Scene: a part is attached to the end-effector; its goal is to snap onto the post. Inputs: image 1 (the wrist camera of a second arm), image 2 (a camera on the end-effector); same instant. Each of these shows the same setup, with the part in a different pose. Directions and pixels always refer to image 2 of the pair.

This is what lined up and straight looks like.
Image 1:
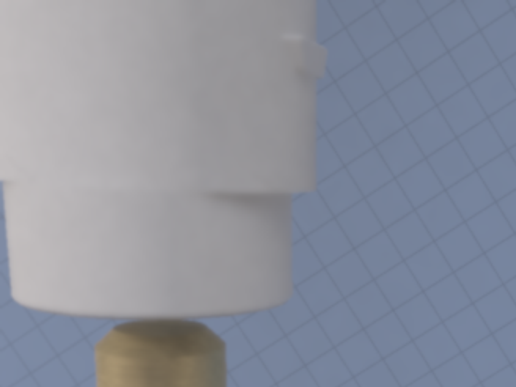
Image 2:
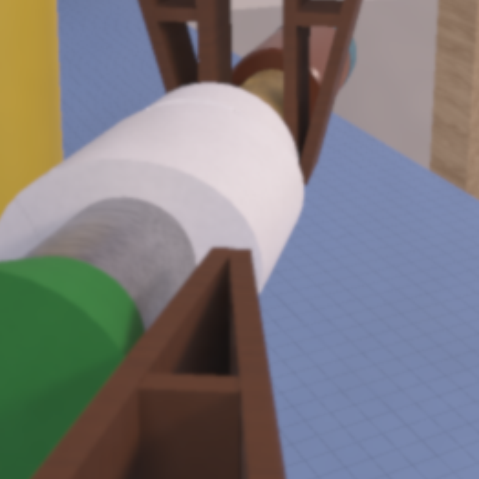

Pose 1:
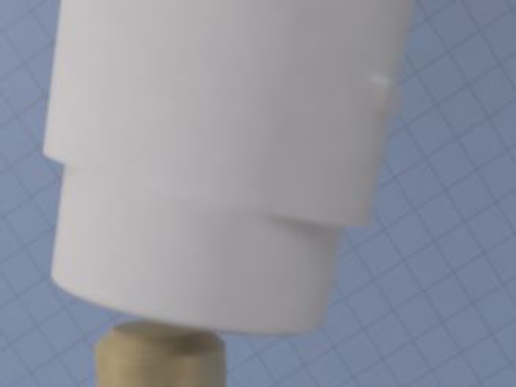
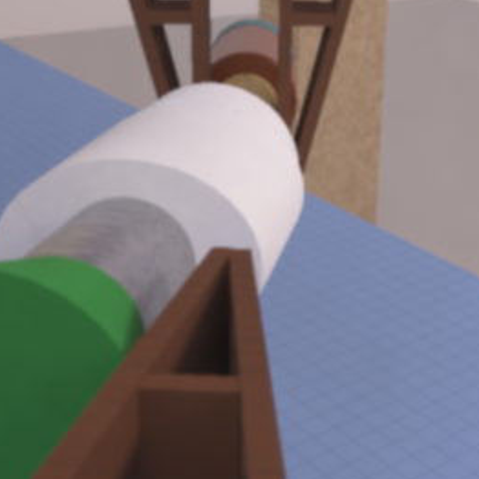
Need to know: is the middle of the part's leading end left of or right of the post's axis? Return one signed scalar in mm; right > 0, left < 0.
-2.9
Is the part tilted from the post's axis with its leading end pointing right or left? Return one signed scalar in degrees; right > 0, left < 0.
10
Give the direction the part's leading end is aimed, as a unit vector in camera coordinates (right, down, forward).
[0.02, -0.19, 0.98]

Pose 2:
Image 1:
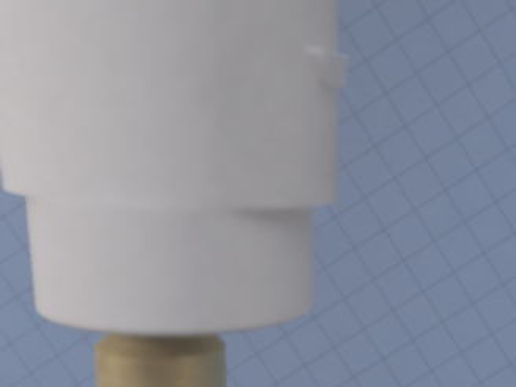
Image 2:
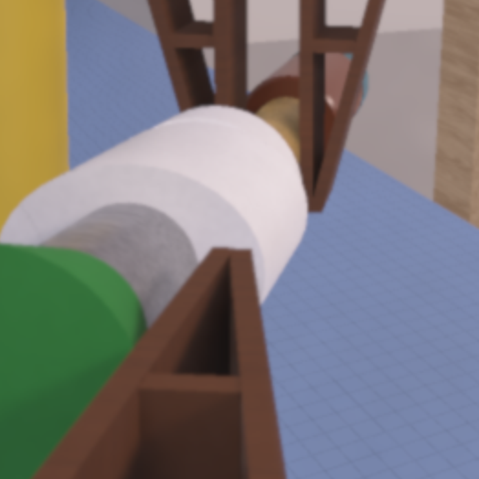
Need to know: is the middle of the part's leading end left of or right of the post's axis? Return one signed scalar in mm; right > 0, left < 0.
-1.8
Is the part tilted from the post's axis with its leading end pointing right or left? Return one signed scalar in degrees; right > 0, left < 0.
0
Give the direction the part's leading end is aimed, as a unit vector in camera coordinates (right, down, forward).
[0.03, -0.12, 0.99]
